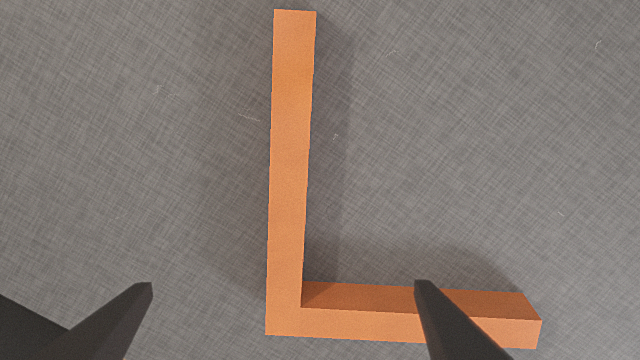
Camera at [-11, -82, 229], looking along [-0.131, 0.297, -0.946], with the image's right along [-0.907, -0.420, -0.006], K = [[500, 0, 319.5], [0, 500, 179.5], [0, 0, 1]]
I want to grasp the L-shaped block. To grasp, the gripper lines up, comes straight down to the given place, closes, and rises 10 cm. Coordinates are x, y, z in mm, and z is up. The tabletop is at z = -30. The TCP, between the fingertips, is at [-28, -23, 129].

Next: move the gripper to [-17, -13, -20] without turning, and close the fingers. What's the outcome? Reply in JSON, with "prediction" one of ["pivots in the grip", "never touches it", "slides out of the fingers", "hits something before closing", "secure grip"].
{"prediction": "secure grip"}
